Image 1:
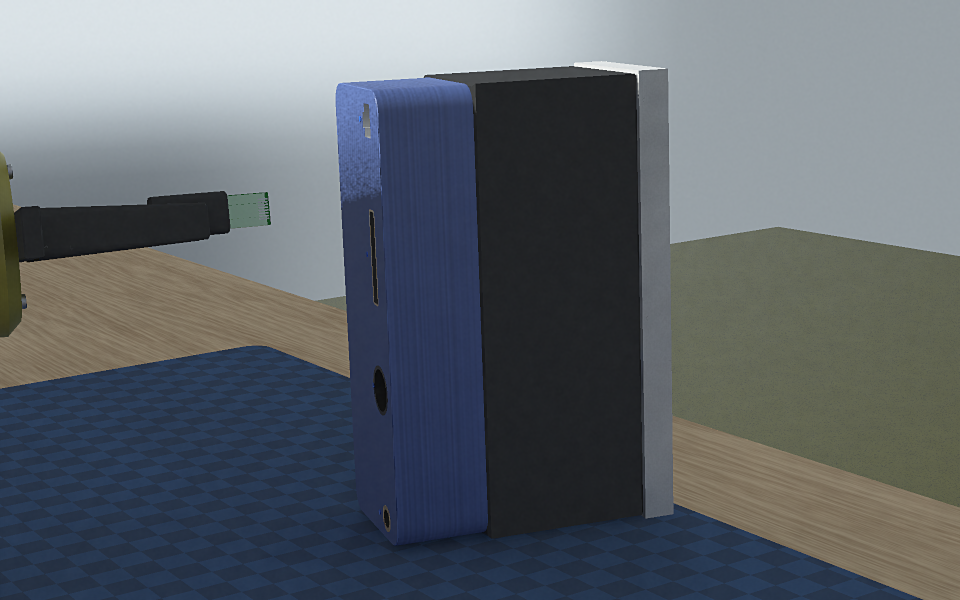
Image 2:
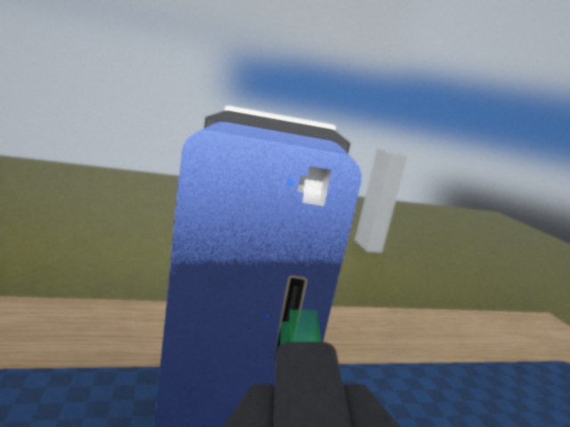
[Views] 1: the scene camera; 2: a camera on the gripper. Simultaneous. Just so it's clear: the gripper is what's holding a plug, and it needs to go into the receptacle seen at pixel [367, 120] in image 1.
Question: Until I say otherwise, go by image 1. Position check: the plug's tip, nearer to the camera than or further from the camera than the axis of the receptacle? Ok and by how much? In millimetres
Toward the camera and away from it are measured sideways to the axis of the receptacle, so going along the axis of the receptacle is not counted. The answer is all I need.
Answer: 4 mm further

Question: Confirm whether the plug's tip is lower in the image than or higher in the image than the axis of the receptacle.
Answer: Lower

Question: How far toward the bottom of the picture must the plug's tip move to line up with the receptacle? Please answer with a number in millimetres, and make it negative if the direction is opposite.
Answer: -29

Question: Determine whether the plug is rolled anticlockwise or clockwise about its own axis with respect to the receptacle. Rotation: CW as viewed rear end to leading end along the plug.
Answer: Anticlockwise

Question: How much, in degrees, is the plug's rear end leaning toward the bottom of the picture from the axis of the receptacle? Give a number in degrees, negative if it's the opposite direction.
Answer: 0
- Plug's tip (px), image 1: [267, 208]
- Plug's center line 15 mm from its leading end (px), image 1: [225, 212]
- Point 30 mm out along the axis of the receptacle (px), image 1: [285, 126]
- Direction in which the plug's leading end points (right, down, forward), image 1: [0.94, -0.10, 0.32]
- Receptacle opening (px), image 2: [316, 186]
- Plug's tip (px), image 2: [302, 330]
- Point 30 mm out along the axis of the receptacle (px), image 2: [325, 213]
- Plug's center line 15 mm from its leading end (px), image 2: [305, 369]
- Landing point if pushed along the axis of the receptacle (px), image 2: [298, 266]
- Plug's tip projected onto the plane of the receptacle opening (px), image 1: [370, 200]
